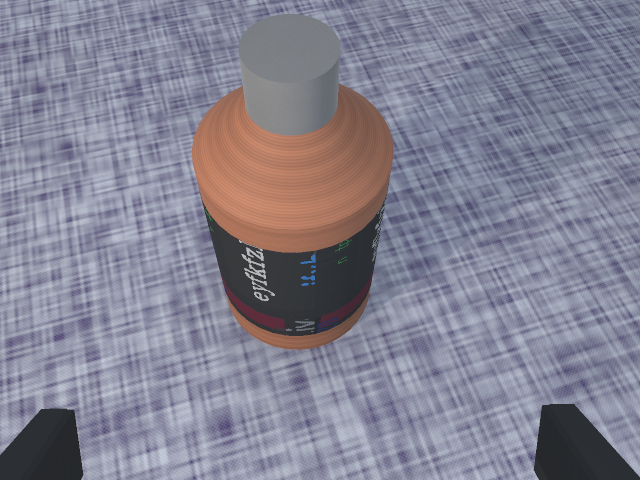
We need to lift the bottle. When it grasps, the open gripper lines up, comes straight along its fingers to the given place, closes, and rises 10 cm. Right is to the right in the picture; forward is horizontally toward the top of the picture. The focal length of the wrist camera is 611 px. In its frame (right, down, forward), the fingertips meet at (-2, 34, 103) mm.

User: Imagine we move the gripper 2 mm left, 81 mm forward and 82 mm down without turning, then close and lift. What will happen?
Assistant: A finger catches its edge, and pushes it aside.

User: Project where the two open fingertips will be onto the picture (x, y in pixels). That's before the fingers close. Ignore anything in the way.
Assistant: (197, 266) and (415, 265)
